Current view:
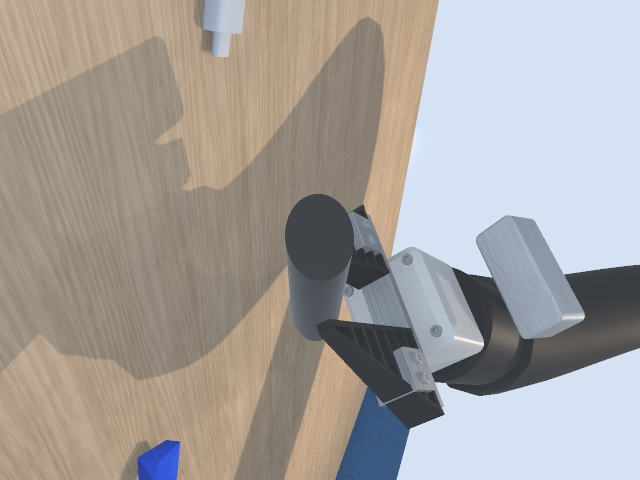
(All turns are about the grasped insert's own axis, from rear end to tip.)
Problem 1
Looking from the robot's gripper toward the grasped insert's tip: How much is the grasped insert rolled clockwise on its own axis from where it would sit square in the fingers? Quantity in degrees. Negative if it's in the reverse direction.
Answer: -13

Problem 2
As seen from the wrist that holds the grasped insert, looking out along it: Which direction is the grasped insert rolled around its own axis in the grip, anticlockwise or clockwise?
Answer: anticlockwise

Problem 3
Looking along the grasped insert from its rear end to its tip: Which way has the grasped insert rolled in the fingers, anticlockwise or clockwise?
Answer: anticlockwise
